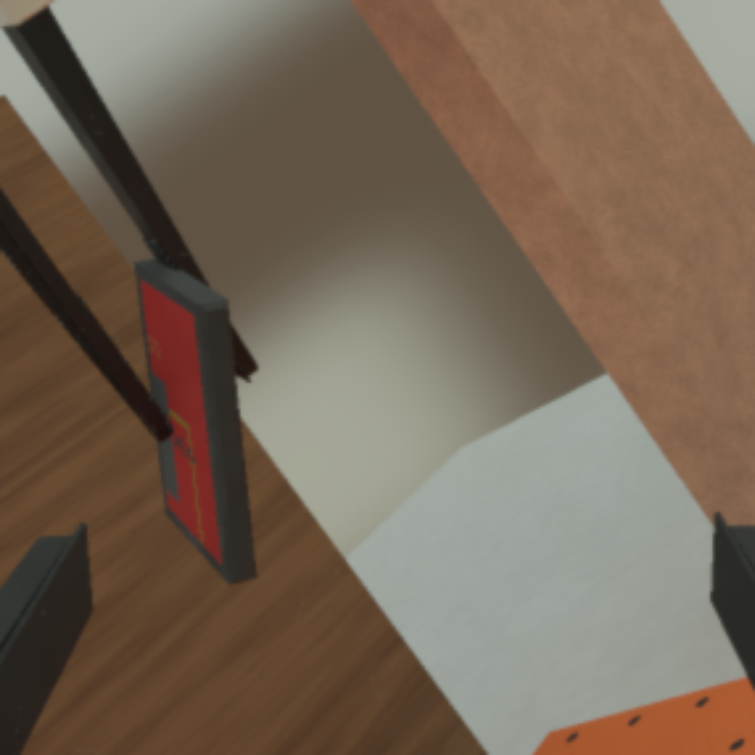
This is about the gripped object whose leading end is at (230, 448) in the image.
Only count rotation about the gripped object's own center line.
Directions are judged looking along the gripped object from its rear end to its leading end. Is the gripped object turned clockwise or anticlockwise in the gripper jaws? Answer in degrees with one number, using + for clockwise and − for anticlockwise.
-26
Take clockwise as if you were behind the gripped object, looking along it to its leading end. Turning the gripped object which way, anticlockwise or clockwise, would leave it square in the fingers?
clockwise
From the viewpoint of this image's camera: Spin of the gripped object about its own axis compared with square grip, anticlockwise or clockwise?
clockwise
